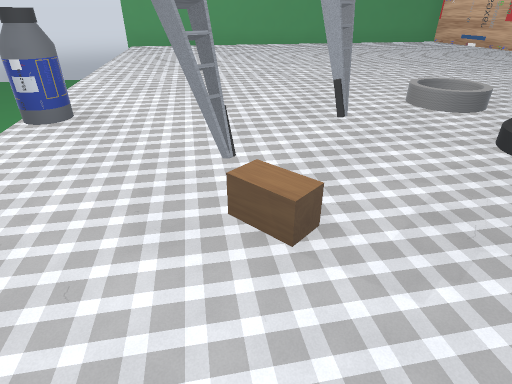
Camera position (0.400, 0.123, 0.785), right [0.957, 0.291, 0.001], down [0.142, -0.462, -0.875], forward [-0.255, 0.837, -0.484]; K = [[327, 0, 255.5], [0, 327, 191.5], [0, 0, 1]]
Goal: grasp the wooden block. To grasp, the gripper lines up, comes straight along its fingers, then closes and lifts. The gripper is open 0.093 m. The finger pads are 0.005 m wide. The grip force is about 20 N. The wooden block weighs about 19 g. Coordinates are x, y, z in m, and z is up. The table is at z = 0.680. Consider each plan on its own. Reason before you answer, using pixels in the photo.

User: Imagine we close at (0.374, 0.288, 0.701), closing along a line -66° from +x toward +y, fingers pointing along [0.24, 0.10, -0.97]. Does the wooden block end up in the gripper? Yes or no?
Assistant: Open fingertips: (281, 149) and (320, 227)
Their height above the table: 0.021 m
Way in: clear.
The fingers overlap it by 0.007 m from their tips.
They meet a corner or a slope.
That's too steep for friction to hold.
Answer: No

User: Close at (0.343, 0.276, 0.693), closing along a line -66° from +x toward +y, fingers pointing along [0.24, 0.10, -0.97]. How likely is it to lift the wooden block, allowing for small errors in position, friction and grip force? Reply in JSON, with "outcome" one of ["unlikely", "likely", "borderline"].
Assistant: Open fingertips: (233, 162) and (245, 245)
Their height above the table: 0.013 m
Way in: clear.
The fingers overlap it by 0.015 m from their tips.
They only catch its edge, so the first finger pushes it aside.
Answer: {"outcome": "unlikely"}

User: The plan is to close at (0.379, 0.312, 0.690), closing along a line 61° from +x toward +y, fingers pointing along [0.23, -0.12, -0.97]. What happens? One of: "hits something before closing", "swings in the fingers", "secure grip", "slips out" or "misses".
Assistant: Open fingertips: (259, 206) and (349, 160)
Their height above the table: 0.010 m
Way in: a finger hits the wooden block at (247, 176).
Answer: hits something before closing
